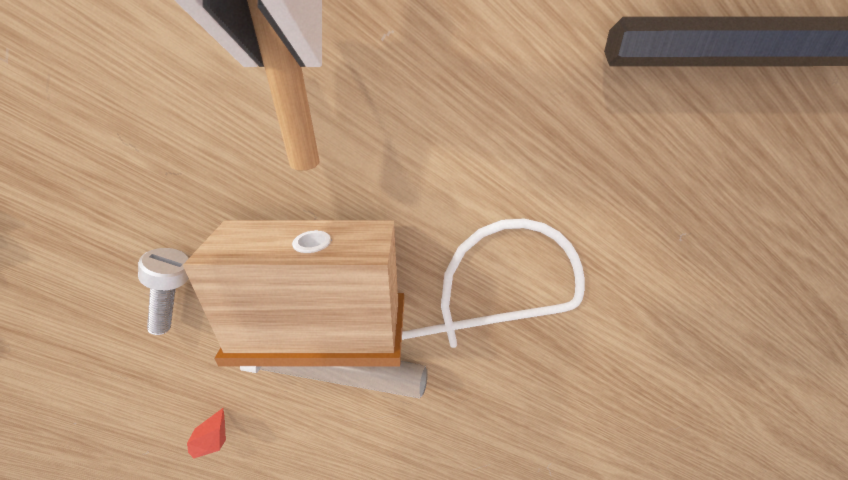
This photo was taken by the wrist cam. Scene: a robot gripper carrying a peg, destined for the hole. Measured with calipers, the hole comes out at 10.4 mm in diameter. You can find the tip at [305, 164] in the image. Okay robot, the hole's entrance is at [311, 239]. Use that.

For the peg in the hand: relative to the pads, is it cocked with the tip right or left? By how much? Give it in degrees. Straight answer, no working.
left, 1°

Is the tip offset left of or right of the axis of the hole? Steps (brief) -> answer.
Tip at [305, 164], hole at [311, 239]
Gap along the axis ≈ 30.5 mm
Pushed straight in, it lands at [319, 239]
Its miss has a component of 7.7 px right
Scale that way ≈ 2.71 px/mm
Offset = 7.7 / 2.71 = 2.8 mm
So: right

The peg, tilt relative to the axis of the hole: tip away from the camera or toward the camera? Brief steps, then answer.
Tip at [305, 164]
30 mm back along its center line: [283, 69]
If it were straight, that would be at [286, 66]
The difference has a component of 1.8 px toward the camera
At about 0.48 px/mm, that's 1.8 / 0.48 = 3.8 mm
Its back end leans asin(3.8 / 30) = 7° that way, so its tip points away from the camera
So: away
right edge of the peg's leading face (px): [318, 162]
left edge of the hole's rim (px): [297, 242]
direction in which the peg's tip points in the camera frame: [-0.01, 0.76, 0.65]
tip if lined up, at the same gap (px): [296, 164]
